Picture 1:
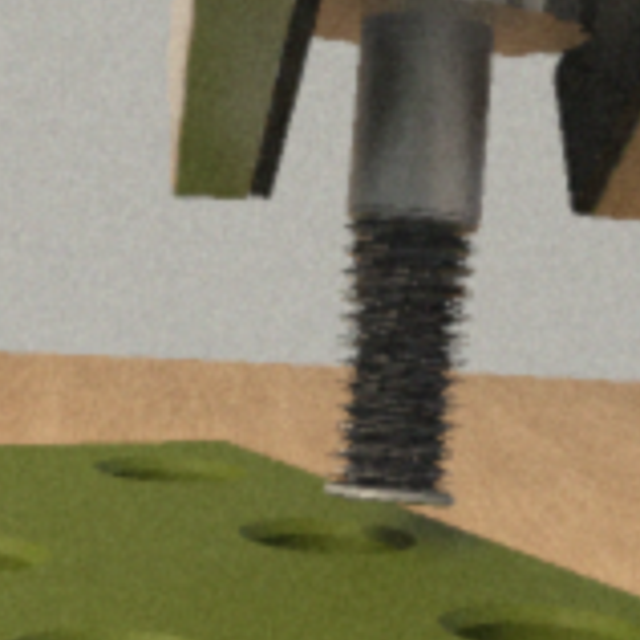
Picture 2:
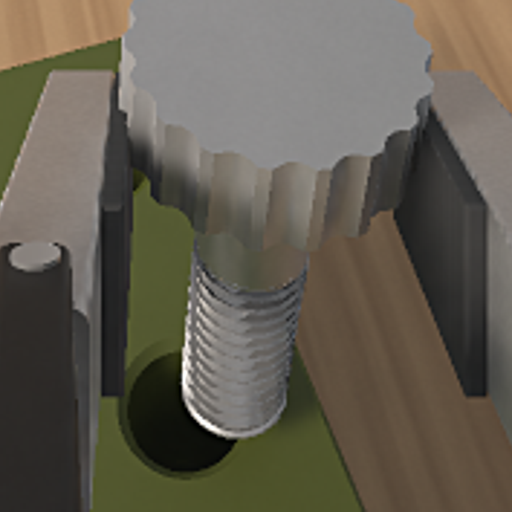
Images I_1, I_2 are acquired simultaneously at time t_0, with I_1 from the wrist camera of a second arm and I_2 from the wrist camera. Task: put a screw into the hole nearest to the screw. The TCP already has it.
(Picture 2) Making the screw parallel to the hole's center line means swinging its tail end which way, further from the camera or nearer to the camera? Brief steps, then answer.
If it were straight, the screw would be seen about 26° from end-on
It's seen about 33° from end-on
Its tail end leans 33 - 26 = 7° further from the camera, so its tip points nearer to the camera
=> Nearer
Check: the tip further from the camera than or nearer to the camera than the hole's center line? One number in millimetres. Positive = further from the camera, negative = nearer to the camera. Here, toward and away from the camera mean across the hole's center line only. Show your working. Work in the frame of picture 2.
Picture 2: tip at (233, 388), hole at (185, 404)
Picture 1: tip at (389, 500), hole at (327, 535)
Let g be the gap along the axis, d the offset away from picture 2's camera, and s the offset to the right in picture 2
s ≈ 6.9 mm
In picture 2 it looks 2.3 mm out along the axis: 0.43 g + 0.9 d - 0.03 s = 2.3
In picture 1 it looks 4.5 mm out along the axis: 0.98 g + 0.19 d + 0.02 s = 4.5
Solving: g = 4.3 mm, d = 0.7 mm
=> +0.7
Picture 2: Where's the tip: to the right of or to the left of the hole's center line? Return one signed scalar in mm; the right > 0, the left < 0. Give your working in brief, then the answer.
Tip at (233, 388), hole at (185, 404)
Gap along the axis ≈ 4.3 mm
Pushed straight in, it lands at (232, 402)
Its miss has a component of 46.7 px to the right
Scale that way ≈ 6.73 px/mm
Offset = 46.7 / 6.73 = 6.9 mm
=> +6.9
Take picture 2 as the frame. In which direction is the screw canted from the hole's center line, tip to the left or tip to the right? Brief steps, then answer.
Tip at (233, 388)
50 mm back along its center line: (264, 147)
If it were straight, that would be at (245, 188)
The difference has a component of 18.2 px to the right
At about 7.87 px/mm, that's 18.2 / 7.87 = 2.3 mm
Its tail end leans asin(2.3 / 50) = 3° that way, so its tip points to the left
=> Left
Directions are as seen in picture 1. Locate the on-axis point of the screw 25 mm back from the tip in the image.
(408, 281)
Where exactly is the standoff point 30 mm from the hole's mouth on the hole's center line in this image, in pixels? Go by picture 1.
(342, 271)
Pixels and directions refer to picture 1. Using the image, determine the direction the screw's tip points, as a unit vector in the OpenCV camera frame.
[-0.08, 0.99, 0.07]
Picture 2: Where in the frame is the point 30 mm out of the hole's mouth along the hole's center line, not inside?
(187, 295)
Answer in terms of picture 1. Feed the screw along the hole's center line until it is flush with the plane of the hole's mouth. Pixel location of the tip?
(386, 537)
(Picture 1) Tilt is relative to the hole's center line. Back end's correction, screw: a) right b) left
b
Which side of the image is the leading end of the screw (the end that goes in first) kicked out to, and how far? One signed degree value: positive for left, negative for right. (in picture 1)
2°
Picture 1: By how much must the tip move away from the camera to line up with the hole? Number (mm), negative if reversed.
-1.6
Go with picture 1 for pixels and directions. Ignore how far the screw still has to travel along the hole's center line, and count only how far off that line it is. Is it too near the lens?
No
